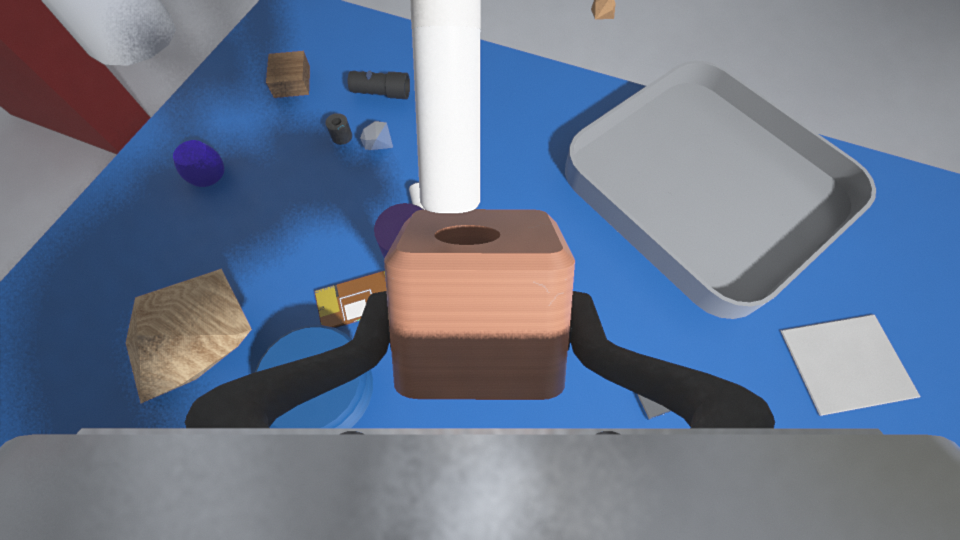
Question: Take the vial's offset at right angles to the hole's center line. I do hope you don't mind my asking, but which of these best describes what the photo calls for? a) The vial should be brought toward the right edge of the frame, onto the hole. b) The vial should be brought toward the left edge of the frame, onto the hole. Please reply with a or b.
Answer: a

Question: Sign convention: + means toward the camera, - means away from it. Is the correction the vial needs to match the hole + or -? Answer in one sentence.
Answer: The correction is +.
